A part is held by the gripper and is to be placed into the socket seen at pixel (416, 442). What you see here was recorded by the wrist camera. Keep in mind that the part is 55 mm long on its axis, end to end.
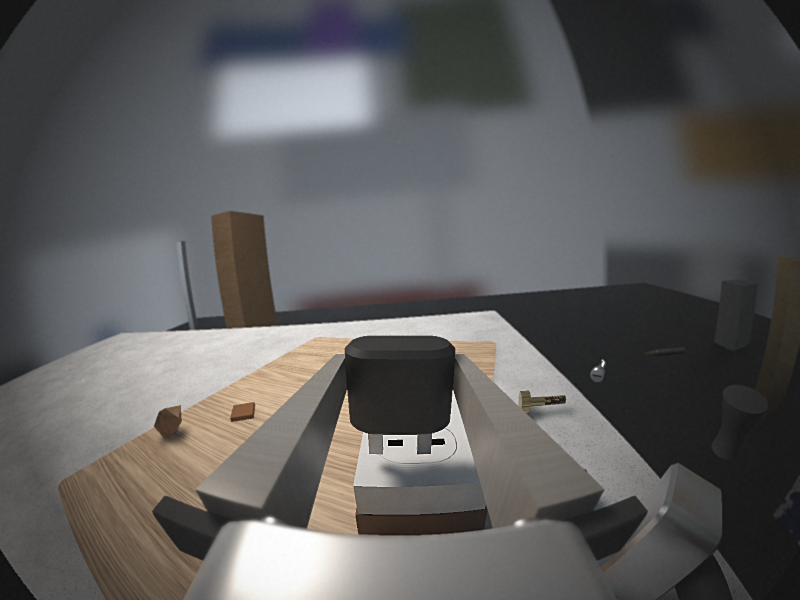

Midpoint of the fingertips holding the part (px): (399, 368)
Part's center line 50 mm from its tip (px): (399, 355)
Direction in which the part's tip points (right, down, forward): [0.00, 0.98, 0.19]
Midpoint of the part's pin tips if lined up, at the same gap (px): (416, 432)
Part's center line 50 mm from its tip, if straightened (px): (398, 355)
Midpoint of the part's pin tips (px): (399, 452)
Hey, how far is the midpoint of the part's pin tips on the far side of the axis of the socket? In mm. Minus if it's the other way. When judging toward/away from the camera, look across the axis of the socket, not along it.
-16
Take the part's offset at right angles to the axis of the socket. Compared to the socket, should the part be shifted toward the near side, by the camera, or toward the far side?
Toward the far side, 16 mm.
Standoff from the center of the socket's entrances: 7 mm
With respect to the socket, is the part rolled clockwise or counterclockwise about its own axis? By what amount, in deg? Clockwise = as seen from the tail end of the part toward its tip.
0°
